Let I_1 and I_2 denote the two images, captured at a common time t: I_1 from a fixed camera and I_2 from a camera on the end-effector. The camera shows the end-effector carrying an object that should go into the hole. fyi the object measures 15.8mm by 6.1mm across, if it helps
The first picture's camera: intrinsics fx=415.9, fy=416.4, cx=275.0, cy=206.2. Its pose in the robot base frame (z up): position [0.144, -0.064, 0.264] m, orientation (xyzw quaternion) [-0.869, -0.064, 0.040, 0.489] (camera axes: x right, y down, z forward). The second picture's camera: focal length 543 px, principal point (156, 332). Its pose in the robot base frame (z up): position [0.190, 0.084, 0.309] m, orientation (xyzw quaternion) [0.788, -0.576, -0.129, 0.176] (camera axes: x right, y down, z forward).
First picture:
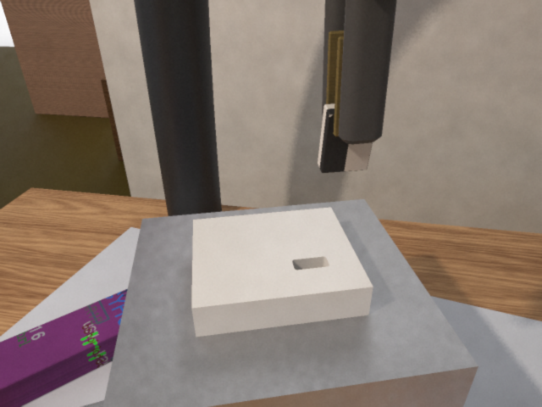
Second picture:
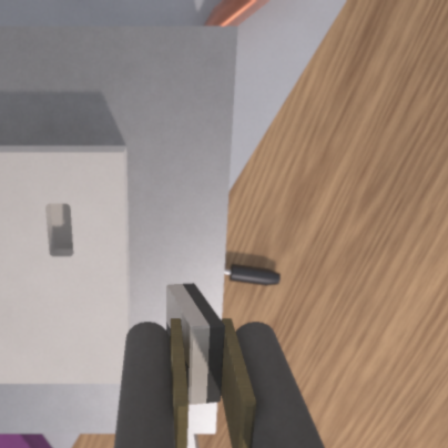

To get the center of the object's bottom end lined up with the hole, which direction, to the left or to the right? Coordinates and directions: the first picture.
left
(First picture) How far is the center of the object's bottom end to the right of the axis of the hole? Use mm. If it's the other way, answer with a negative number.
10
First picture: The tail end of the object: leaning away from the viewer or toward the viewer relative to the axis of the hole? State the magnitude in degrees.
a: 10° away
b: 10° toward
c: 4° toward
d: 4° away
b
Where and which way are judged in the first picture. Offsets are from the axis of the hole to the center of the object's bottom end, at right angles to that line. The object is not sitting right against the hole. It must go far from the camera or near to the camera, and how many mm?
Far from the camera, by 36 mm.
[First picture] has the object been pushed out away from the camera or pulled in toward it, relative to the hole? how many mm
pulled in toward the camera, 36 mm
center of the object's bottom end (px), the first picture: (342, 166)
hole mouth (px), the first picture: (310, 263)
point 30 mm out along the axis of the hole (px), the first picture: (313, 212)
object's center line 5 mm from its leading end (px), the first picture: (344, 154)
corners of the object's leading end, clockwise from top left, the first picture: (318, 163), (360, 160), (365, 170), (322, 173)
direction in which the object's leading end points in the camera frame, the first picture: [-0.03, 0.75, 0.66]
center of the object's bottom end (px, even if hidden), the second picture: (179, 318)
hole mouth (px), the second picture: (59, 230)
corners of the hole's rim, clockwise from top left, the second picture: (44, 203), (70, 203), (73, 256), (49, 256)
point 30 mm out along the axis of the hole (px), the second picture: (42, 258)
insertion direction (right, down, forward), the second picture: [0.00, -0.43, 0.90]
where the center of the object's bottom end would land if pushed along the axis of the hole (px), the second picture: (171, 232)
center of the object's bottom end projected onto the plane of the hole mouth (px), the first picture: (329, 317)
